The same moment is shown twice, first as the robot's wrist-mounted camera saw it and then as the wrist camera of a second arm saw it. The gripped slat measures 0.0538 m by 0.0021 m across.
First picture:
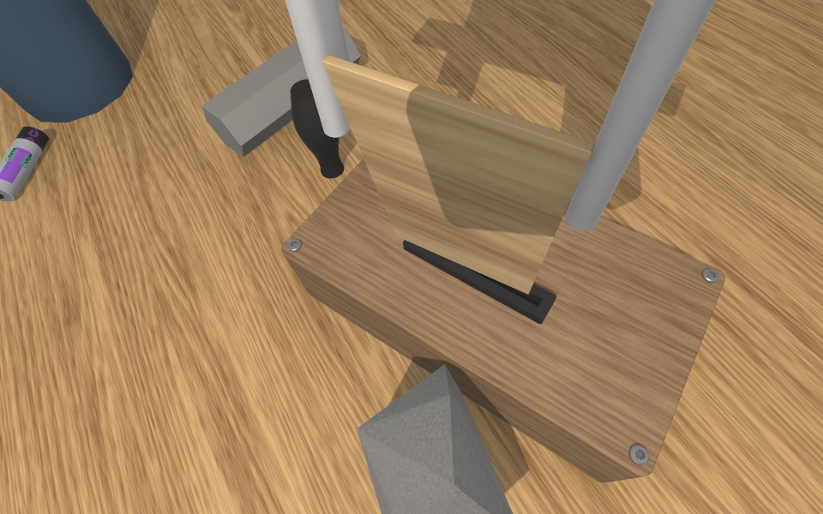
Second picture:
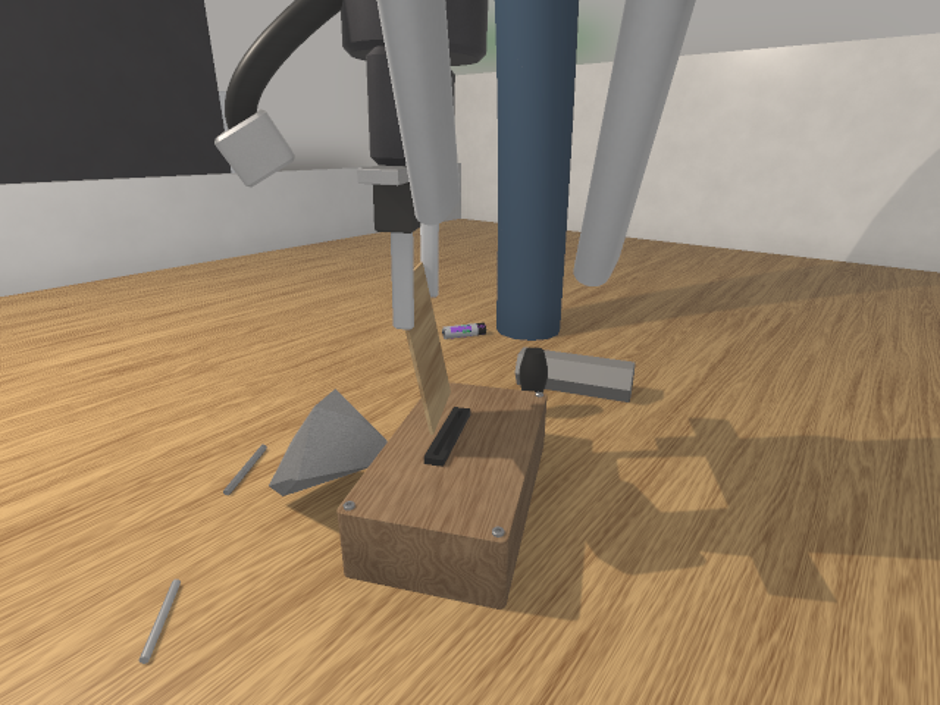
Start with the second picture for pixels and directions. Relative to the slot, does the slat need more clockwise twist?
Yes.
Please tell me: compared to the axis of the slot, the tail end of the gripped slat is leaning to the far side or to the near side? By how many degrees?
far side, 1 deg
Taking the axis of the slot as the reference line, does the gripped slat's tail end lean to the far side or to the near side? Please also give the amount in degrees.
far side, 1 deg
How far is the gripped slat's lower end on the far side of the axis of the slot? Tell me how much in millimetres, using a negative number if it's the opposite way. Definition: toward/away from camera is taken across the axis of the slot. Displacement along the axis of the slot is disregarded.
5.3
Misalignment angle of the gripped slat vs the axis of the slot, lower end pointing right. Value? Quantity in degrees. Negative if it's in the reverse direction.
10
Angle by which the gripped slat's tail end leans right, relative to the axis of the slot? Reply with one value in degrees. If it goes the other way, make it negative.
-10
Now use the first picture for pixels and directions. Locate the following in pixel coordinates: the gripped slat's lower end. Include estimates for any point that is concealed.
(461, 261)
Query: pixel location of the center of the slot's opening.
(476, 268)
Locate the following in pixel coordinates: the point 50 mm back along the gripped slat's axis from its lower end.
(455, 199)
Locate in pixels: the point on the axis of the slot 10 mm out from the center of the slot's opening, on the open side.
(477, 255)
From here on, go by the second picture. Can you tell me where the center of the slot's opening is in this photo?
(448, 431)
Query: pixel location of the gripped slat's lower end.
(441, 412)
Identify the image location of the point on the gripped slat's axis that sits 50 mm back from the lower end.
(424, 337)
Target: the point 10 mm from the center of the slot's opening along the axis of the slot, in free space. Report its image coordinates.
(448, 416)
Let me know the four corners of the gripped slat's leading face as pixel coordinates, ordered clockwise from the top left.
(447, 392), (450, 392), (433, 434), (430, 435)
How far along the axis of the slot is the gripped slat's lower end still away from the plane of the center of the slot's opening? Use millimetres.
10.5 mm
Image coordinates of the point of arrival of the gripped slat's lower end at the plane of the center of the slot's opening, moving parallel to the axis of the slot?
(441, 426)
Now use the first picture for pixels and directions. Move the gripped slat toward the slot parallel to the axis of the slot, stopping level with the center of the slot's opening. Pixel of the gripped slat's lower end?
(460, 275)
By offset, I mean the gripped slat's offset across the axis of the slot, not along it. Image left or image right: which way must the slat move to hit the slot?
Image right
